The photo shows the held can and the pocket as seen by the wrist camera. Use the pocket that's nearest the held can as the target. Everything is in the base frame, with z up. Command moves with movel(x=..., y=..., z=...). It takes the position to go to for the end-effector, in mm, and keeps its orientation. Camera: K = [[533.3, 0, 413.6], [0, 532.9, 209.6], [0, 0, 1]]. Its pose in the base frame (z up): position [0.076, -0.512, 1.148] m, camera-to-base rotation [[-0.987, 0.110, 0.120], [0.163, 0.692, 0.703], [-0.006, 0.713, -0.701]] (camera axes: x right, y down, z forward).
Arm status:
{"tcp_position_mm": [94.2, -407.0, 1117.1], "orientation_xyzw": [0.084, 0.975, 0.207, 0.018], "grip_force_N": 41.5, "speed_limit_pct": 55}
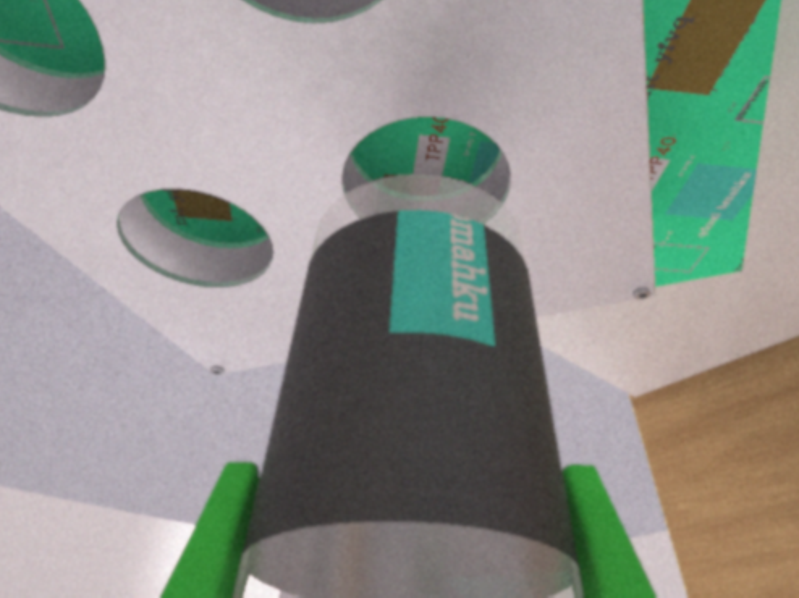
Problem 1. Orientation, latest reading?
[0.084, 0.975, 0.207, 0.018]

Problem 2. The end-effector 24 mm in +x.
movel(x=118.2, y=-407.0, z=1117.1)
